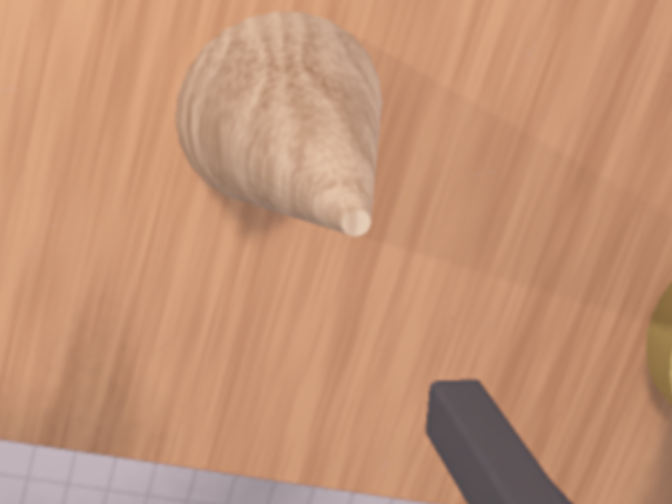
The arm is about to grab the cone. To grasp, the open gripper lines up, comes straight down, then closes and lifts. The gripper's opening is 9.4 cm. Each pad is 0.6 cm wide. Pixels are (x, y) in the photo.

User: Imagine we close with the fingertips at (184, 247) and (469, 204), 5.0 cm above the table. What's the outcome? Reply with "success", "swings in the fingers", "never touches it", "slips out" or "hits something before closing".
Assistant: slips out
